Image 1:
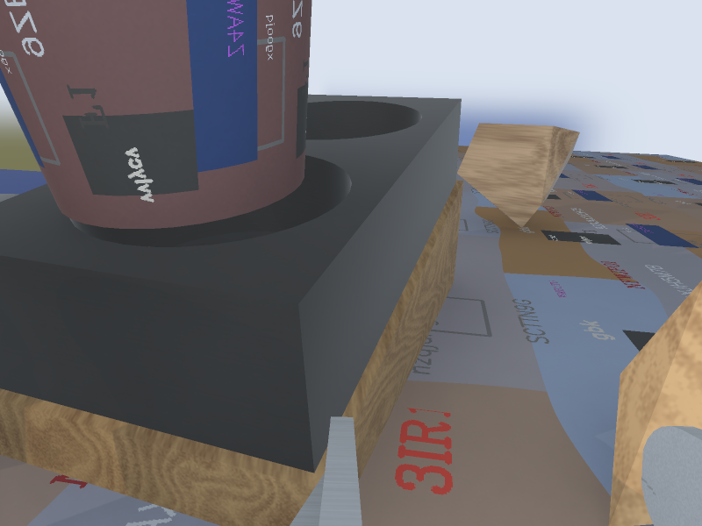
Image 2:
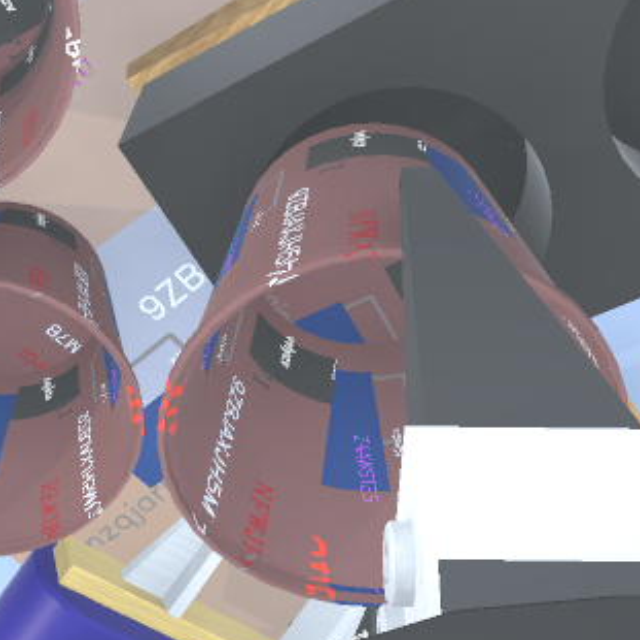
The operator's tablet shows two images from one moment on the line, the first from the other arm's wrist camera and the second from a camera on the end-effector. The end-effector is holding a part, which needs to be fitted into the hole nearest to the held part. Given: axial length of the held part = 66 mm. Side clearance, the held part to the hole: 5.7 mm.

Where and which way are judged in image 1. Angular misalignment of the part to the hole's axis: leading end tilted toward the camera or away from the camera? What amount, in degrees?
0°

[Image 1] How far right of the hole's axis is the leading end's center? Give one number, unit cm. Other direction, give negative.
-0.64

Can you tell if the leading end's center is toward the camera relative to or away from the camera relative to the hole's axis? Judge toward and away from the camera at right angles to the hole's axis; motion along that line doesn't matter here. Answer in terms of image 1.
toward

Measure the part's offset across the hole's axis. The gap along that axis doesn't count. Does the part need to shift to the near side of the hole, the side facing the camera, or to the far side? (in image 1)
far

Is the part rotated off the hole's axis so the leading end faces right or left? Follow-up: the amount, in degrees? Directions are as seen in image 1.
0°
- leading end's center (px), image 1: (187,181)
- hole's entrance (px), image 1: (217,188)
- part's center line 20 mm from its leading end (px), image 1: (170,90)
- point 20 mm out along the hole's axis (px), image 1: (203,103)
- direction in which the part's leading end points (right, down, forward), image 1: [0.03, 0.88, 0.47]
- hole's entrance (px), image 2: (399,232)
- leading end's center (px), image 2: (366,242)
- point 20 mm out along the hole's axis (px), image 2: (408,281)
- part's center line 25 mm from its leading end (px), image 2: (374,306)
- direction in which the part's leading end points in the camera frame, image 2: [0.01, -0.53, 0.84]
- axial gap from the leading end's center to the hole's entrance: 0.37 cm
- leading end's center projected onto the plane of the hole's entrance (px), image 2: (365,234)
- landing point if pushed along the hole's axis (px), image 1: (190,196)
